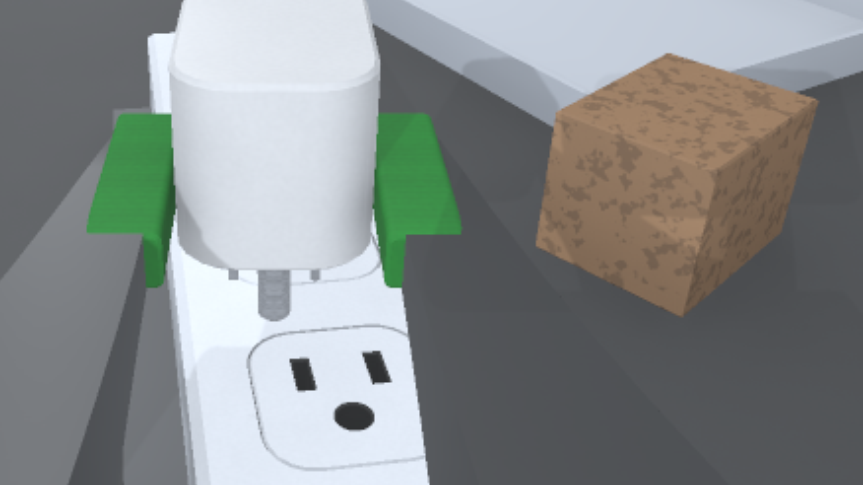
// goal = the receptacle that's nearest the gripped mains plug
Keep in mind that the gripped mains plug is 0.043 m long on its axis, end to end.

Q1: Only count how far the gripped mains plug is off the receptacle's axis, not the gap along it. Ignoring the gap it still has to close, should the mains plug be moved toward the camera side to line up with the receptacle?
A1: No
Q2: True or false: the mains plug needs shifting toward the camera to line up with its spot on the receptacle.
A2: False
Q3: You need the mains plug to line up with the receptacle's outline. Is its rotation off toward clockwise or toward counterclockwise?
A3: It's off toward clockwise.
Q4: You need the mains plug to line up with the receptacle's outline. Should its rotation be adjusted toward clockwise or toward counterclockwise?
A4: It should be adjusted toward counterclockwise.
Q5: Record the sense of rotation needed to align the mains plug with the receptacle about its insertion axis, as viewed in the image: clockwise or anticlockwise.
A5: anticlockwise
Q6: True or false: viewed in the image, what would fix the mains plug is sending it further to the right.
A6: True
